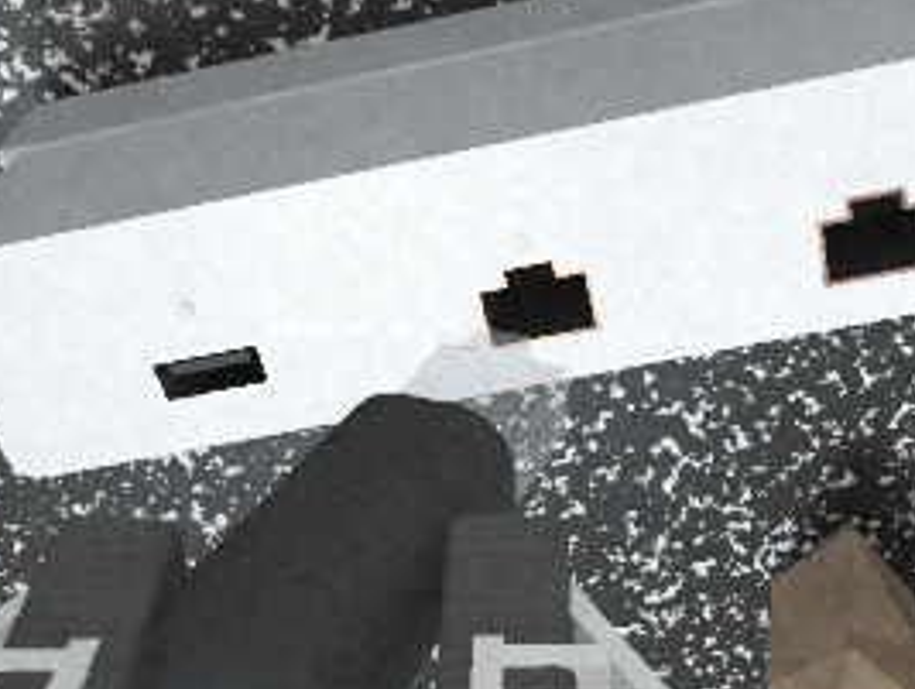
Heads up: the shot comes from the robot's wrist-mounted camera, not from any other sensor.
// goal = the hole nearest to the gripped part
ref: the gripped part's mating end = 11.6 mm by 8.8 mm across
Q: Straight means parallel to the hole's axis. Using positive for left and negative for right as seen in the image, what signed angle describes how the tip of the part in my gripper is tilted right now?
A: -21°

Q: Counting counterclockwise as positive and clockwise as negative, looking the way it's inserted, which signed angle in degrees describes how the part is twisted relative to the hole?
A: -12°

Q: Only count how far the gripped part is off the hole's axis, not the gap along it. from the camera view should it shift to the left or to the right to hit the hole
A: to the right

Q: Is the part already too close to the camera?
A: Yes

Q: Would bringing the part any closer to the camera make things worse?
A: Yes

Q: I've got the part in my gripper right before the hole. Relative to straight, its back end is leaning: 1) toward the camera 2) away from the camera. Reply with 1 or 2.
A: 1

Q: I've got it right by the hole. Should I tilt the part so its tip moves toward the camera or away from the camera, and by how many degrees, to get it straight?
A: Tip toward the camera, 2°
